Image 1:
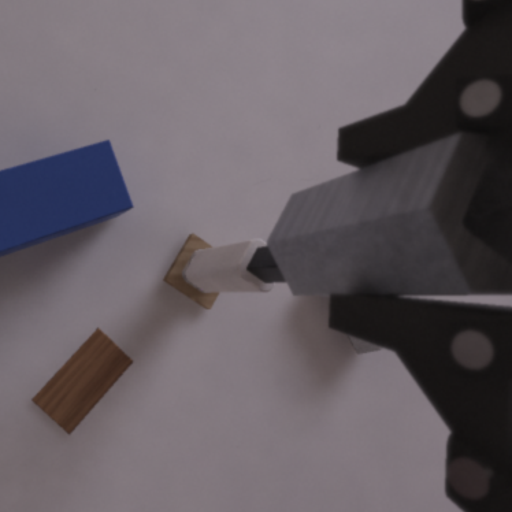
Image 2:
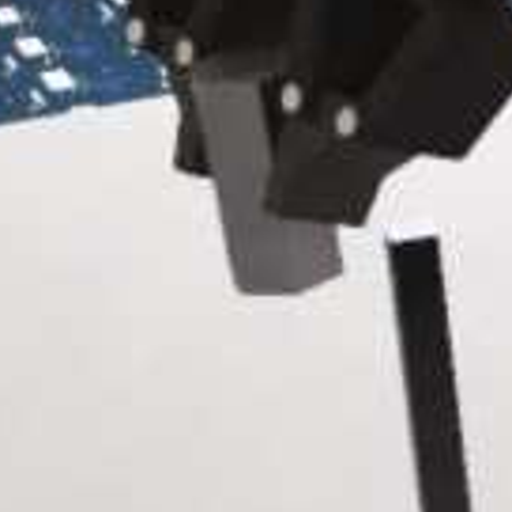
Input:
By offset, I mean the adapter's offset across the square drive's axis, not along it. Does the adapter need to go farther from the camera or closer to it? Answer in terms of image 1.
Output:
Farther from the camera, by 30 mm.
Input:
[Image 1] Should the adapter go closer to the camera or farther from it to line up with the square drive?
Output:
Farther
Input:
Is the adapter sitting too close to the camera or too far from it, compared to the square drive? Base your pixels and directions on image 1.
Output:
Too close
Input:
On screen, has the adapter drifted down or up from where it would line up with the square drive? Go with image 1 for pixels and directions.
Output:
Up
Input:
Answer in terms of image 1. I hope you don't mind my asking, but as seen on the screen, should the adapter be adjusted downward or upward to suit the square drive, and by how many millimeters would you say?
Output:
Downward, 3 mm
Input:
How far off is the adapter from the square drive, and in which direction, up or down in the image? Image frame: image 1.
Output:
3 mm up
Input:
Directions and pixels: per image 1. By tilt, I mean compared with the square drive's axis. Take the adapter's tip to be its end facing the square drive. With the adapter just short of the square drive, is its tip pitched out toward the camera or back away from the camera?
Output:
Back away from the camera
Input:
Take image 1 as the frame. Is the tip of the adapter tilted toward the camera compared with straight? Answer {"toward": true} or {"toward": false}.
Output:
{"toward": false}
